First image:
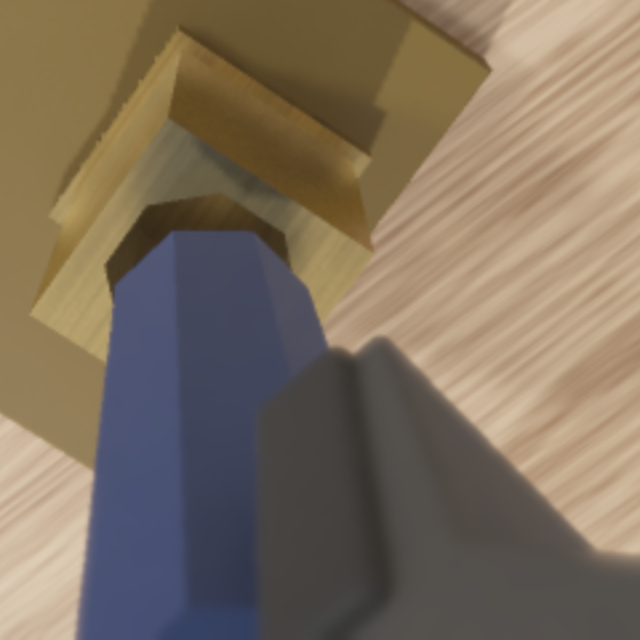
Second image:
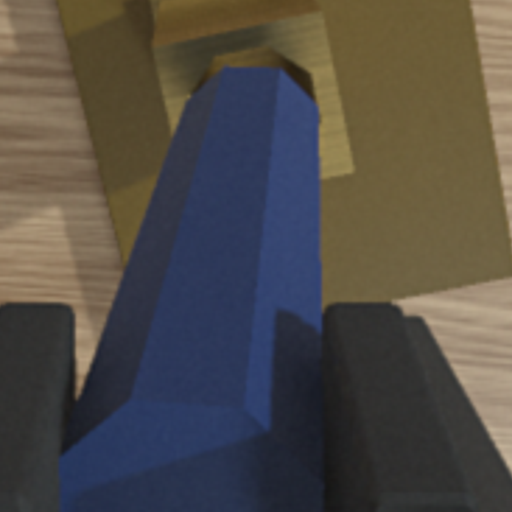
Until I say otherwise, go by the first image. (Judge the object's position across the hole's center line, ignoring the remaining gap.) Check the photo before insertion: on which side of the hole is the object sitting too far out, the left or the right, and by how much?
The right, 1 mm
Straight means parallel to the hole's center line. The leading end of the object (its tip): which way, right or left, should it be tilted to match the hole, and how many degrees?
Right, 3°
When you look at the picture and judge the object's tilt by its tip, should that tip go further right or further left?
The tip should go further right.
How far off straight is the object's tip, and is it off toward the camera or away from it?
6°, away from the camera
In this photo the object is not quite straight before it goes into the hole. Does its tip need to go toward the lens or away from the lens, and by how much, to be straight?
Toward the lens, 6°
